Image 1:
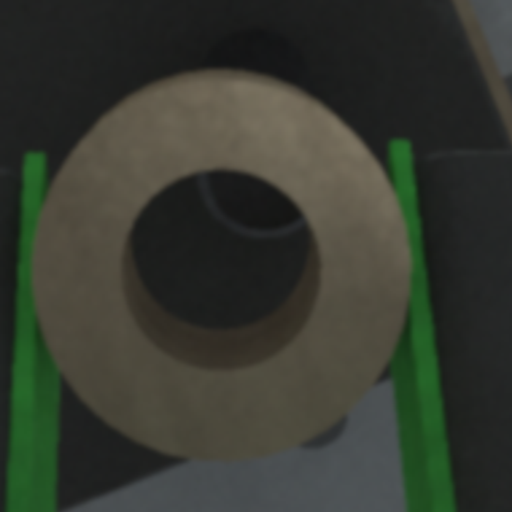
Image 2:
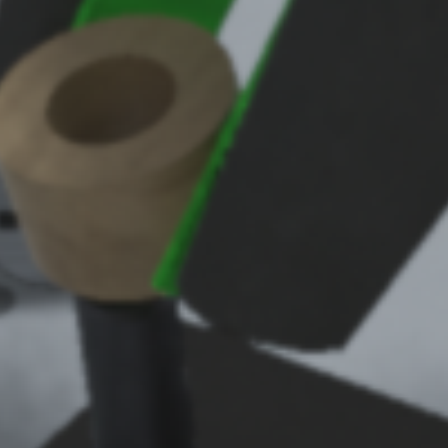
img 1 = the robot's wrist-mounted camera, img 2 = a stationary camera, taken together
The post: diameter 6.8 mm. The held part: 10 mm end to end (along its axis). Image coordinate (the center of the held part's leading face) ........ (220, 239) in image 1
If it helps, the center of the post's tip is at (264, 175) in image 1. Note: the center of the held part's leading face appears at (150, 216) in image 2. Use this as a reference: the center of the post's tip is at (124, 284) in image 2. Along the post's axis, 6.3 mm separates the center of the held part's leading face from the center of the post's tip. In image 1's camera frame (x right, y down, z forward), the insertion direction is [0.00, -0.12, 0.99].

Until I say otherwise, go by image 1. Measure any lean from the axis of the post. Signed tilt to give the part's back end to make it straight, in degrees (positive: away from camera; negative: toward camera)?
+10.1°
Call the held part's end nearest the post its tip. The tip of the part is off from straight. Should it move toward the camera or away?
toward
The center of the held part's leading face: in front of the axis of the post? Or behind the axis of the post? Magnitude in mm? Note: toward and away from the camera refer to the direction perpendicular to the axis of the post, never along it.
behind, 1 mm
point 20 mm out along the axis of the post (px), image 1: (280, 308)
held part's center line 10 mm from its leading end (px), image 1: (221, 269)
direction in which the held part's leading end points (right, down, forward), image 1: [0.01, 0.06, 1.00]
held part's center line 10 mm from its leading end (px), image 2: (111, 99)
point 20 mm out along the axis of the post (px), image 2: (90, 29)
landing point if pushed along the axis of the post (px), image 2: (160, 294)
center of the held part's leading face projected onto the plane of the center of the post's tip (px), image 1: (219, 202)
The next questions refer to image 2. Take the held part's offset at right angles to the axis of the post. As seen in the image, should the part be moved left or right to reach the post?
Left
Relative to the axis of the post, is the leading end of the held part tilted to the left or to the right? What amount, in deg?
right, 8.9 deg
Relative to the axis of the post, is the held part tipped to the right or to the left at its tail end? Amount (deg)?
left, 8.9 deg
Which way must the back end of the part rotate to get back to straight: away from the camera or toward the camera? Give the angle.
Away from the camera, 4.7°
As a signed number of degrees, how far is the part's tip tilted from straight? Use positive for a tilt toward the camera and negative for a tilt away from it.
-4.7°
